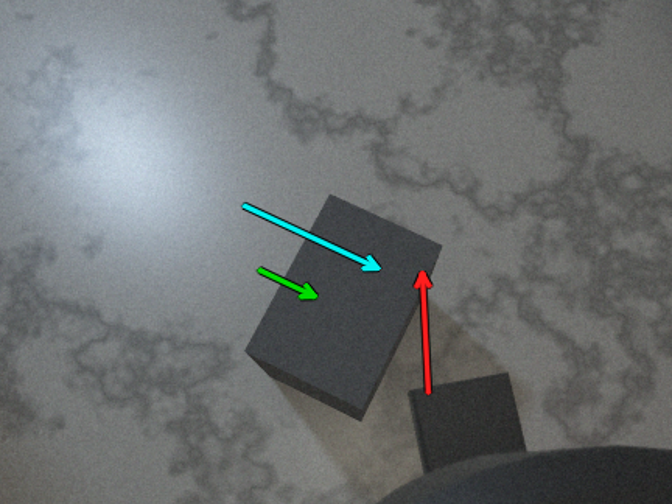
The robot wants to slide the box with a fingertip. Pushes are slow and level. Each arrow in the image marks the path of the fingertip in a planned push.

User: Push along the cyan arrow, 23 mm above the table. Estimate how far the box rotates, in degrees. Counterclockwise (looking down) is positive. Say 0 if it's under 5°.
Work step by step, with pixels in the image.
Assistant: The push goes from [244, 205] to [377, 268].
In the image, it goes mostly right.
The center of mass is at [346, 318]. Projected to the push's height, it's at [347, 323].
The push's line passes above the center of mass.
Pushing right, above the center of mass, turns it clockwise.
Answer: -41
